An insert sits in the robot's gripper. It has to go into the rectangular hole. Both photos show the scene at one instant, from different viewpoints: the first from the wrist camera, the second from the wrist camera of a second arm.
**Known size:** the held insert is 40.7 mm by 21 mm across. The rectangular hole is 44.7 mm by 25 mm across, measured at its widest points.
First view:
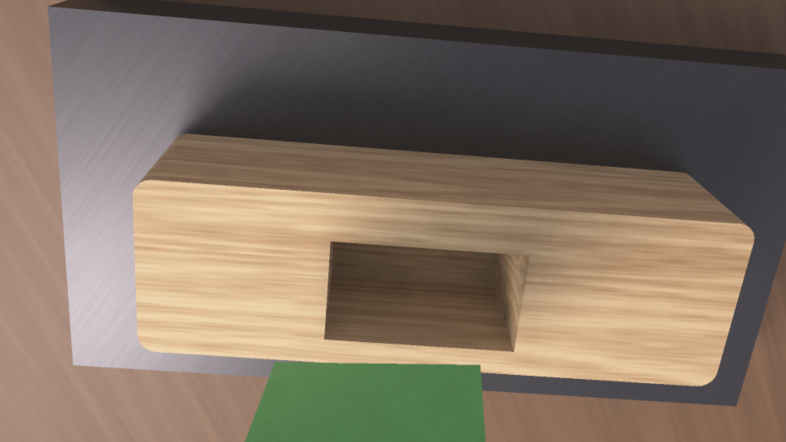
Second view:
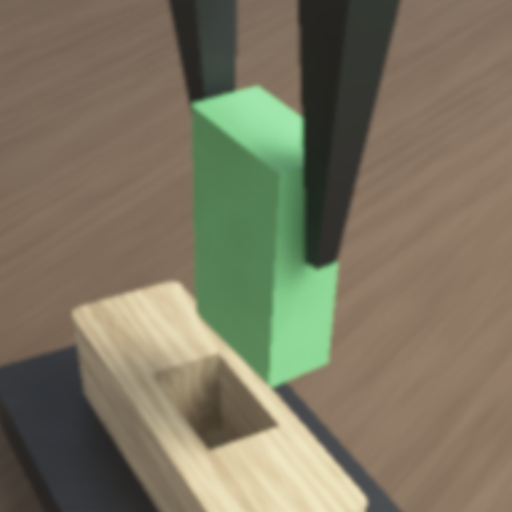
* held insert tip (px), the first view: (378, 408)
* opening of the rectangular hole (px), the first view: (425, 298)
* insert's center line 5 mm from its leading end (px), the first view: (376, 423)
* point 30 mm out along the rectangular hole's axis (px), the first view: (434, 370)
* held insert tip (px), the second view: (259, 337)
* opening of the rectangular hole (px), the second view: (213, 398)
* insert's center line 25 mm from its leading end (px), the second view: (262, 269)
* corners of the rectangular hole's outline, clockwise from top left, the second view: (151, 373), (218, 352), (280, 426), (208, 451)
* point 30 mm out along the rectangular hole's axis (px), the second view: (209, 321)
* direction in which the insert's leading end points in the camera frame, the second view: [-0.05, 0.71, 0.70]
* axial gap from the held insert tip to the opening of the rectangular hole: 26 mm
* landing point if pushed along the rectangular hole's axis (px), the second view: (261, 404)
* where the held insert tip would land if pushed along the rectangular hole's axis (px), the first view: (377, 341)
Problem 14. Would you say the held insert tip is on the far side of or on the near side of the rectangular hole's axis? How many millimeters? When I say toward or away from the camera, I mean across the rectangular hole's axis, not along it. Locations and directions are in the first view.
far side, 10 mm
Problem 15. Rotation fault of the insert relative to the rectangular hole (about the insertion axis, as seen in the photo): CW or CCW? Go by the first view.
CCW
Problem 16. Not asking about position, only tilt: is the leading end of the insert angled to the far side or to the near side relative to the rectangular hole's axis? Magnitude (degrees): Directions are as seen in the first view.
far side, 1°
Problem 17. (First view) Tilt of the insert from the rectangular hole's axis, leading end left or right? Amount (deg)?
right, 5°
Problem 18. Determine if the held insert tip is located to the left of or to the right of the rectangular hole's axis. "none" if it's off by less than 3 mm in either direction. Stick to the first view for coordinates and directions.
left
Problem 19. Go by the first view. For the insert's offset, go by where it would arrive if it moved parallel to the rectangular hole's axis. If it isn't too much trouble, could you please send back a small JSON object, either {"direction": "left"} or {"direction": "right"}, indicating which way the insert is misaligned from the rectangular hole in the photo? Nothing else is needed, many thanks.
{"direction": "left"}
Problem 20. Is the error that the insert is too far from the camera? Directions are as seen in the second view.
No
